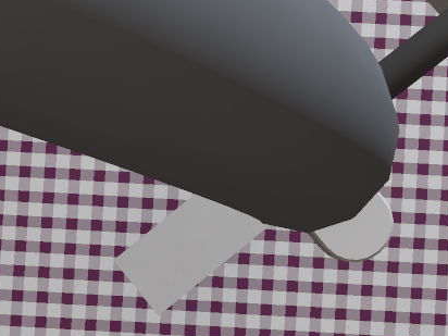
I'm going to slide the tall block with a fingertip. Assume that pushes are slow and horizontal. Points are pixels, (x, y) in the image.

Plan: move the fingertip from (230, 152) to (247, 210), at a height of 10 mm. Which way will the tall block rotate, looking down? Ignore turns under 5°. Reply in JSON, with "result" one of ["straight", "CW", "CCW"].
{"result": "CW"}
